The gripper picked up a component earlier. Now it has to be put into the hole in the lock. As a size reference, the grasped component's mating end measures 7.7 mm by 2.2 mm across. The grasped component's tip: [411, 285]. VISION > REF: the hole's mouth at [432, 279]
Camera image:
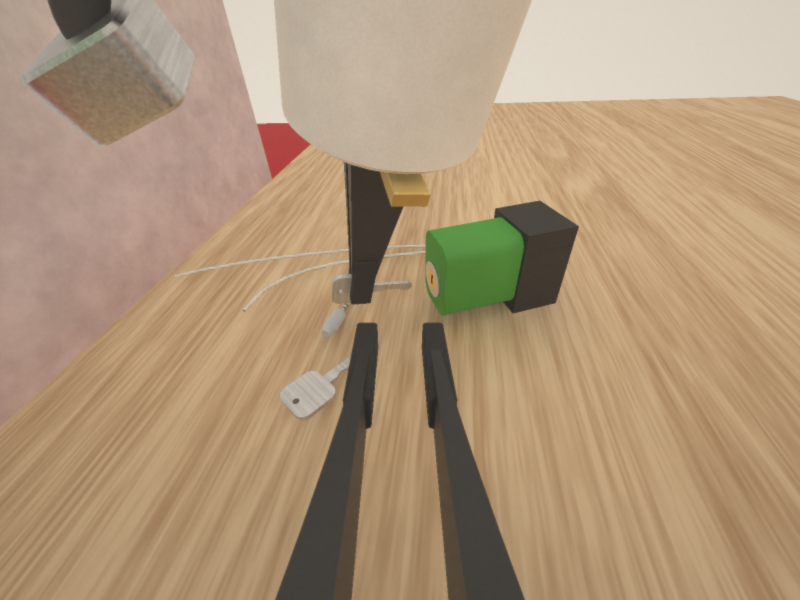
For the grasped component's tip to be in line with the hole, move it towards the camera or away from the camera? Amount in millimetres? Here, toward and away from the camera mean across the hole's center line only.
Unclear from this view: somewhere between 5 mm towards and 6 mm away. A closer look or another angle would help.
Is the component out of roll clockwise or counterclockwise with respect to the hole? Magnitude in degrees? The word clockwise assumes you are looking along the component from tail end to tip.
Hard to tell from this view: probably between 48.0 degrees clockwise and 5.0 degrees clockwise. A closer look or another angle would help.
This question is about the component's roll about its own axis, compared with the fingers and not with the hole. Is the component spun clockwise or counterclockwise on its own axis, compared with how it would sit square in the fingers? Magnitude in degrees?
Hard to tell from this view: probably between 16.0 degrees clockwise and 27.0 degrees counterclockwise. I'd look again from closer, or from another side.
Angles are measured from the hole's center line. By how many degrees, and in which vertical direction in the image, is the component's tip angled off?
8.0° down
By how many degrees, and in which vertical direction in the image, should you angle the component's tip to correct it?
8.0° up
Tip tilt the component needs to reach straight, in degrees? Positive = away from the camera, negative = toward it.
-5.2°
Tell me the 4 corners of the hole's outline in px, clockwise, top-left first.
[431, 273], [432, 275], [432, 285], [431, 283]
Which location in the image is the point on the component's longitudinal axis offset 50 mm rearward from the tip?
[339, 289]
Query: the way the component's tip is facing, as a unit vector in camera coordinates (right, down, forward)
[0.96, -0.07, 0.28]
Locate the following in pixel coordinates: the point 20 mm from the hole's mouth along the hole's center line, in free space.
[404, 285]
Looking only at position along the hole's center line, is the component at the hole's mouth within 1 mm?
no
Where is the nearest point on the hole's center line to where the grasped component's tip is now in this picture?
[411, 283]
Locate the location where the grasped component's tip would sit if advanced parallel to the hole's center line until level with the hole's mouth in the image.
[431, 280]
